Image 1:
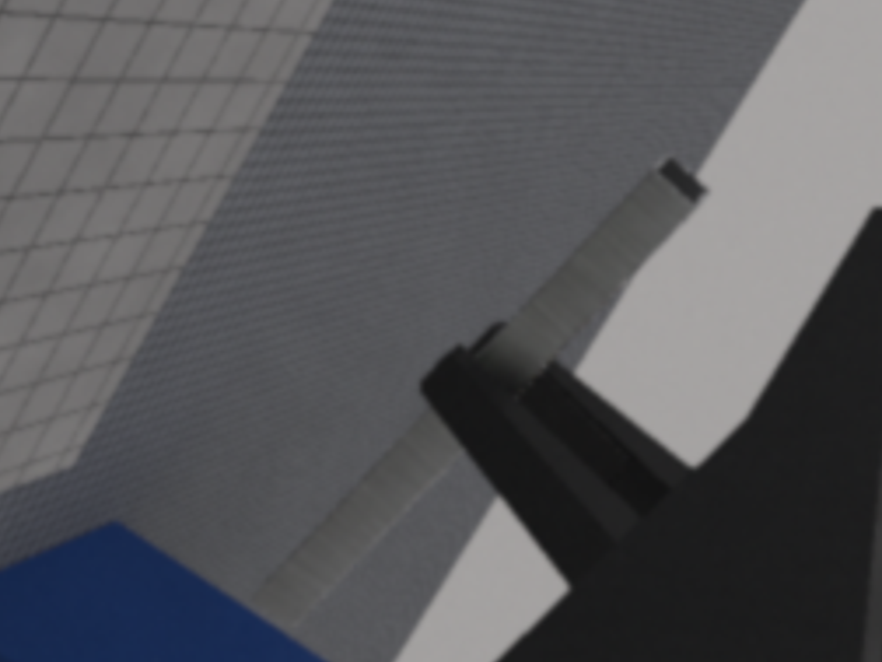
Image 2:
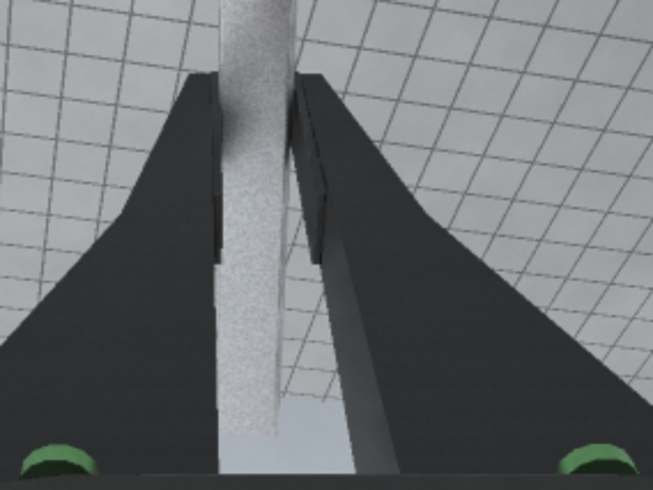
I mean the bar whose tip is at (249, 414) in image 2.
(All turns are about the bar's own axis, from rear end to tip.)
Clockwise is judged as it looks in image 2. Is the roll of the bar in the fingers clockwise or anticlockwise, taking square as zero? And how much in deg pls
9° clockwise
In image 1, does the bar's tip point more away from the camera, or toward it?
toward
